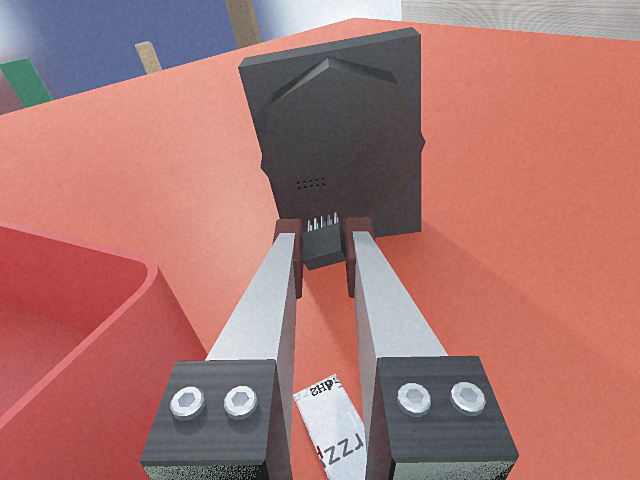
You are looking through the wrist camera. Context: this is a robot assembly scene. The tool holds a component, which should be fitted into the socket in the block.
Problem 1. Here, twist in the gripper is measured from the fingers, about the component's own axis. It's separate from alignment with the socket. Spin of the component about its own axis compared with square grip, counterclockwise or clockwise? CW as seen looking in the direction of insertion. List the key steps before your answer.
Across its tip, its midline runs from (309, 224) to (337, 215)
Square in the fingers, that would run from (308, 220) to (338, 219)
So it's rolled about 20° counterclockwise
=> counterclockwise

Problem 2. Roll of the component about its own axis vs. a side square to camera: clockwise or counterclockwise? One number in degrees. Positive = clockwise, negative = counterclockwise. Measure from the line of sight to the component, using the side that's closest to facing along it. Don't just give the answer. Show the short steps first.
Across its tip, its midline runs from (309, 224) to (337, 215)
Square to the camera, that would run from (308, 220) to (338, 219)
So it's rolled about 20° counterclockwise
=> -20

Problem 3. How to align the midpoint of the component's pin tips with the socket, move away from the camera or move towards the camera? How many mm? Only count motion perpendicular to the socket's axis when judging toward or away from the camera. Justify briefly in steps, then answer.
Tip at (323, 219), socket at (311, 183)
Gap along the axis ≈ 22.4 mm
Pushed straight in, it lands at (322, 188)
Its miss has a component of 5.0 px away from the camera
Scale that way ≈ 2.15 px/mm
Offset = 5.0 / 2.15 = 2.3 mm
=> 2.3 mm towards

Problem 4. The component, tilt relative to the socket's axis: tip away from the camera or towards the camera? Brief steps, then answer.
Tip at (323, 219)
10 mm back along its center line: (323, 239)
If it were straight, that would be at (323, 236)
The difference has a component of 3.1 px away from the camera
At about 2.31 px/mm, that's 3.1 / 2.31 = 1.3 mm
Its tail end leans asin(1.3 / 10) = 7° that way, so its tip points towards the camera
=> towards

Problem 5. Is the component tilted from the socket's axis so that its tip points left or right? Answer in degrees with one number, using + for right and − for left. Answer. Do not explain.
0

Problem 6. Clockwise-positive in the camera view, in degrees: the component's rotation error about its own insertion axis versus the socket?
-12°

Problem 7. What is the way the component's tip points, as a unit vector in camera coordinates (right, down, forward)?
[-0.01, -0.71, 0.71]

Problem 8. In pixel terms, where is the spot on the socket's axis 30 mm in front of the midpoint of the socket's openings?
(309, 226)

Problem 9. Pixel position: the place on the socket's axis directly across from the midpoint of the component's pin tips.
(310, 214)
